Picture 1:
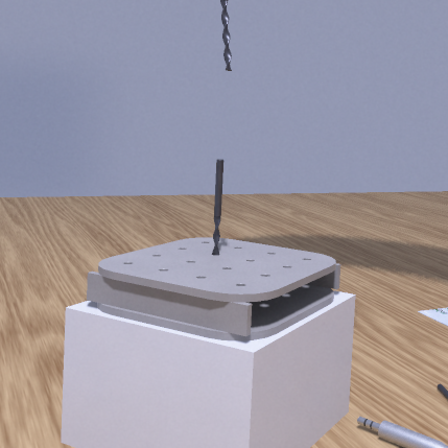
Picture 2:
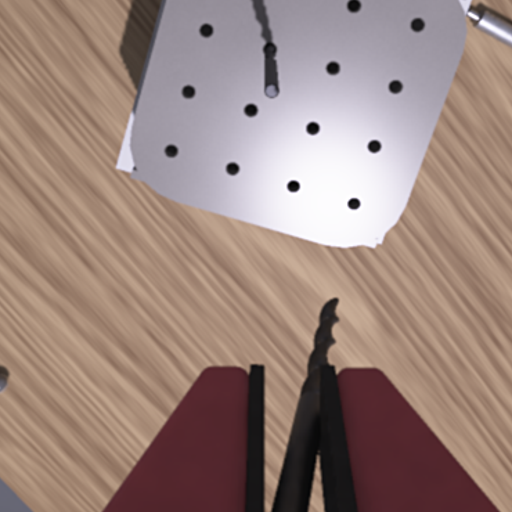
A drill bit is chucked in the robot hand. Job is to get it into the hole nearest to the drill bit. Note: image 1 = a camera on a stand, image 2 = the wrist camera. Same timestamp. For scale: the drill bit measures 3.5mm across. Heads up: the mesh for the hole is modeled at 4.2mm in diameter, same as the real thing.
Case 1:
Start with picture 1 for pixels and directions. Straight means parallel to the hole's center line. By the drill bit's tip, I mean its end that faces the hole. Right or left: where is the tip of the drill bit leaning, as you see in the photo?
right
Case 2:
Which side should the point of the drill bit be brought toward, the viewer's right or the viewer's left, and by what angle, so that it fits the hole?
The viewer's left, 6°
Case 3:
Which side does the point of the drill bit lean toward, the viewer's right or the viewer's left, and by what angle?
The viewer's right, 6°
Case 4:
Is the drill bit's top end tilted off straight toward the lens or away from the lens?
Away from the lens, 15 degrees.
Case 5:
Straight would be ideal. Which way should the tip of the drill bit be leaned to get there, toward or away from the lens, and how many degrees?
Away from the lens, 15°
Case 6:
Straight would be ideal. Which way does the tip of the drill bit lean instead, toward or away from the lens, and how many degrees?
Toward the lens, 15°
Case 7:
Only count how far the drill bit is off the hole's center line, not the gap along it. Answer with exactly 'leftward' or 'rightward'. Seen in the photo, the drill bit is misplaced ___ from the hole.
leftward
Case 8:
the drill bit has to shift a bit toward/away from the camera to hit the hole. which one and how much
away, 1.6 mm
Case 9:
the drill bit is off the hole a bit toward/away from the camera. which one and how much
toward, 1.6 mm
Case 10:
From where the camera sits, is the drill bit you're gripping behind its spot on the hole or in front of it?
In front
